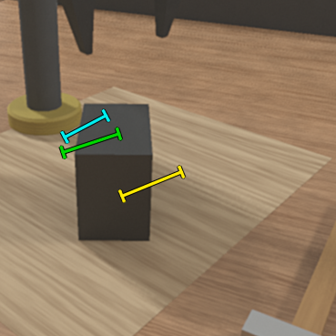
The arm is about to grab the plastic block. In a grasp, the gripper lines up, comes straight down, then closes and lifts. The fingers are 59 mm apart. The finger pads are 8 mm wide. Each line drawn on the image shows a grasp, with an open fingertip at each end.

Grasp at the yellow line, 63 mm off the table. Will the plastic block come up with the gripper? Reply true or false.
false
